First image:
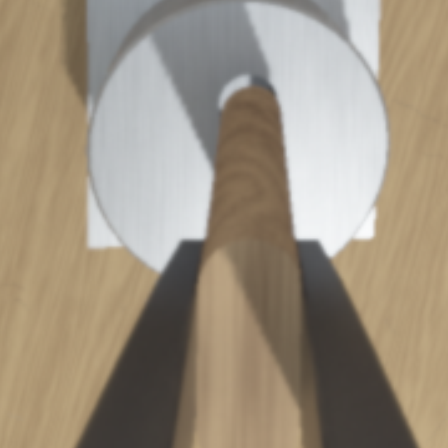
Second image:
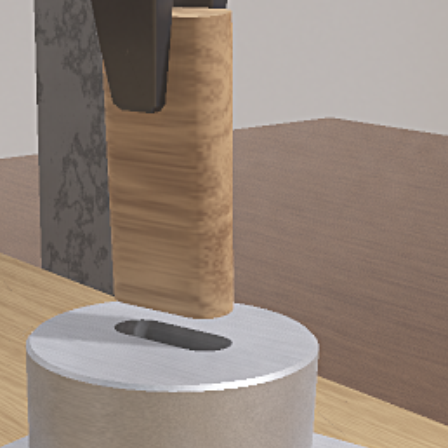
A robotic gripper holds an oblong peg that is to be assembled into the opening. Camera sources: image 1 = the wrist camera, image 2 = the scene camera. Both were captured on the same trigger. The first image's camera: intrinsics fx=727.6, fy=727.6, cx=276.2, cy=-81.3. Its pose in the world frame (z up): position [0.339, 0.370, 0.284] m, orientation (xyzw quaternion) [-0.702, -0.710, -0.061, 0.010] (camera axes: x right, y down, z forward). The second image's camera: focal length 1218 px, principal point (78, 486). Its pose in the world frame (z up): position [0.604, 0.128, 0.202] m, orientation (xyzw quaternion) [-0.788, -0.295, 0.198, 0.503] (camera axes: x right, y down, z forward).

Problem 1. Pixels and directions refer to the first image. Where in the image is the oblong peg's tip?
(251, 158)

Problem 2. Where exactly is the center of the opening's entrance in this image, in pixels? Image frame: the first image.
(248, 144)

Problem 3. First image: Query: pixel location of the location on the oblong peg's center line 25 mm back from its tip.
(250, 205)

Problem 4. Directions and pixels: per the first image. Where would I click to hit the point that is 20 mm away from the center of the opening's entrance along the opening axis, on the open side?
(254, 177)

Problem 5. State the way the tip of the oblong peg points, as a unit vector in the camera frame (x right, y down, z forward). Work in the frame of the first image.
[-0.03, -0.07, 1.00]

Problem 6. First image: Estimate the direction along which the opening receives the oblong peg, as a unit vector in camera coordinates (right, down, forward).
[-0.10, -0.07, 0.99]

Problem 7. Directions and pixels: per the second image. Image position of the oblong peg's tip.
(172, 302)

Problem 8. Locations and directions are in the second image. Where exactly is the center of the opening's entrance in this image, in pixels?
(171, 334)

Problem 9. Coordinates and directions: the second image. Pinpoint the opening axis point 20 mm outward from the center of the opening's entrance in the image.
(173, 262)

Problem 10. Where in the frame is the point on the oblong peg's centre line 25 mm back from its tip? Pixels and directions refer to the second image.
(169, 210)

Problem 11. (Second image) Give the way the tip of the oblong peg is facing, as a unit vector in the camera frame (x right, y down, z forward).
[0.06, 0.88, 0.46]

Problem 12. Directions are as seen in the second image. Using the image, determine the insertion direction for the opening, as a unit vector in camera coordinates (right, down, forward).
[0.02, 0.91, 0.42]

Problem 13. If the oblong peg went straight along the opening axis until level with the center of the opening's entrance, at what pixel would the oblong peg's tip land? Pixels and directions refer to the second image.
(171, 334)

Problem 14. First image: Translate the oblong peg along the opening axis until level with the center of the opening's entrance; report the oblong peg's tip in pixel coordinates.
(248, 144)

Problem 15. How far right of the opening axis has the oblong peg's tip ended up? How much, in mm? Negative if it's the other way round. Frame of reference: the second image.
0

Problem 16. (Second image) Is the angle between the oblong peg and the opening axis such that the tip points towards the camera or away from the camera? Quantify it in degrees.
3° away

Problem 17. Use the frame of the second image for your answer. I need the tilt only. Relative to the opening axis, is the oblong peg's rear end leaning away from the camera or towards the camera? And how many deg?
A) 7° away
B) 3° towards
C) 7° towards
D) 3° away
B
